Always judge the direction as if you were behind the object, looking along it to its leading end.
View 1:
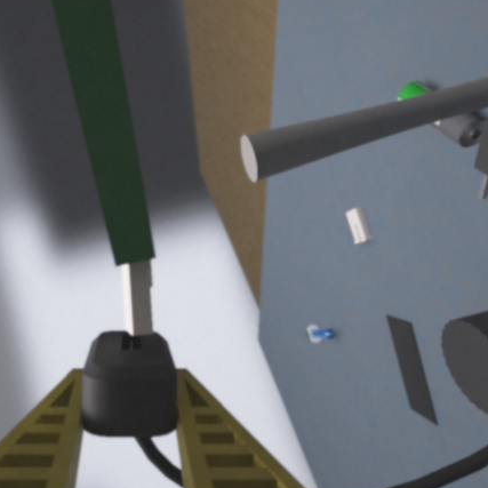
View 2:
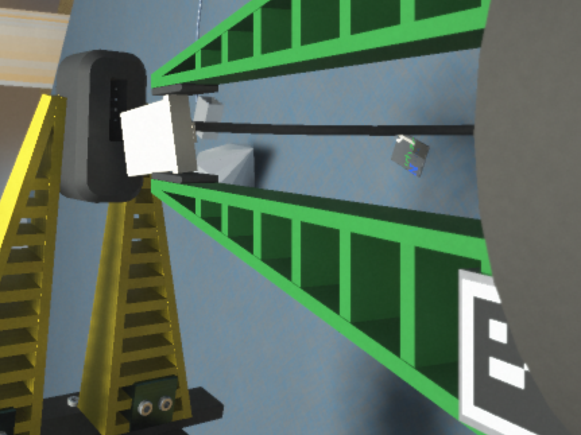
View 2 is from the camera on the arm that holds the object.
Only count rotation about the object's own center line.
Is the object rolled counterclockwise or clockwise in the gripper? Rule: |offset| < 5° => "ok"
ok

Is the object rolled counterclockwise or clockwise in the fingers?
Counterclockwise
